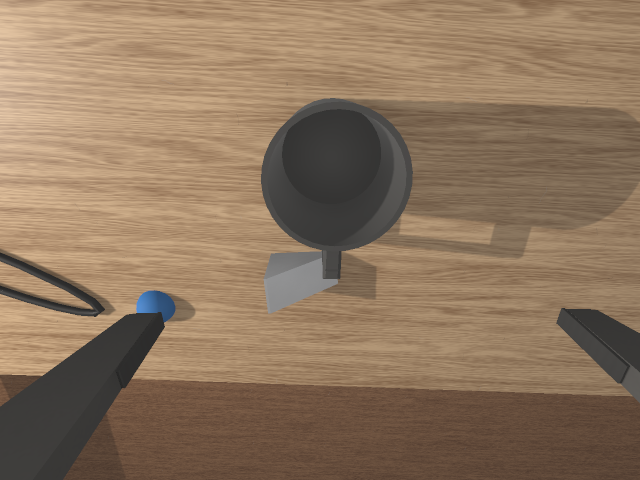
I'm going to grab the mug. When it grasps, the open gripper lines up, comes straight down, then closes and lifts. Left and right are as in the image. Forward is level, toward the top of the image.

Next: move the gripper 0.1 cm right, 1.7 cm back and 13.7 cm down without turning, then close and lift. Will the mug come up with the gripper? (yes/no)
yes
